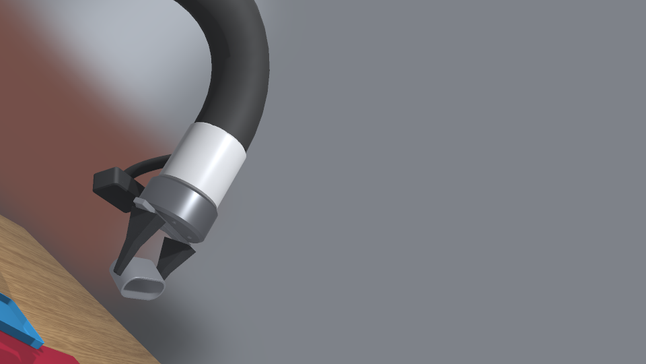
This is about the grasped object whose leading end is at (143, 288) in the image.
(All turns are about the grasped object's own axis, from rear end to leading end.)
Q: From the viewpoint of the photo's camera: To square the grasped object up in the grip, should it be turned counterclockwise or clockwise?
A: Clockwise
